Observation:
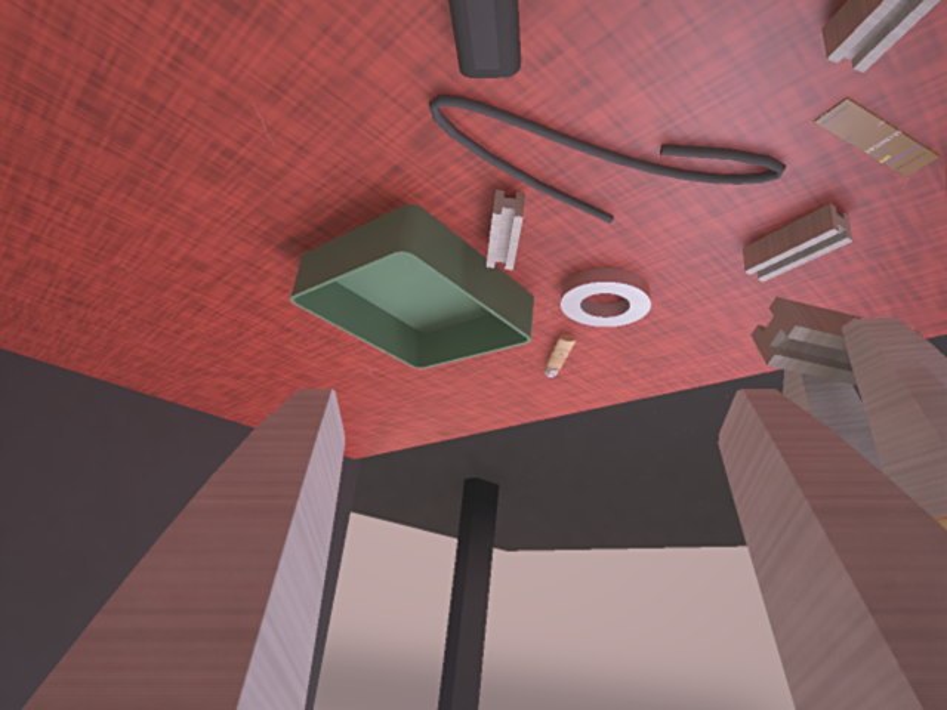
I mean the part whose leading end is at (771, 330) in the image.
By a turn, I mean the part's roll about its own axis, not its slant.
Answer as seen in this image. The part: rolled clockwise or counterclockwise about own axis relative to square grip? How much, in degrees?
Counterclockwise, 26°
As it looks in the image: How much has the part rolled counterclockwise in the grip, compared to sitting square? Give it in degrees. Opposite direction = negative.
+26
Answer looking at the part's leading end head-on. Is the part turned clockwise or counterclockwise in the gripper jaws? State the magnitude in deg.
Counterclockwise, 26°
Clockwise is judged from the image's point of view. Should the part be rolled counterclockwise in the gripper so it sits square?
No
